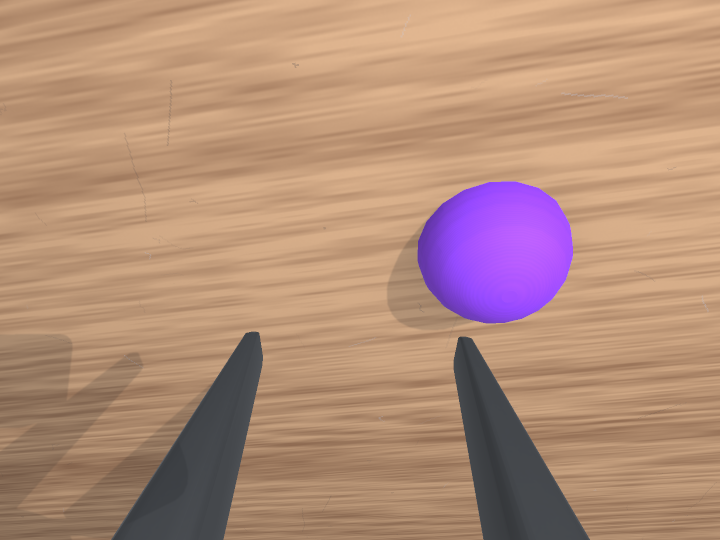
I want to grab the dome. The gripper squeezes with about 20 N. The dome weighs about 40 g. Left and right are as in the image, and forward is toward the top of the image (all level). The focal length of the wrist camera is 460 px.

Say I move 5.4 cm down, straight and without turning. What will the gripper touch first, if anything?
Nothing

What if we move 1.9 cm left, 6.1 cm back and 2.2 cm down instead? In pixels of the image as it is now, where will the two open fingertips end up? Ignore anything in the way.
(243, 414) and (376, 418)

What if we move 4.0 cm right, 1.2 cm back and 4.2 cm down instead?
(402, 282) and (547, 286)
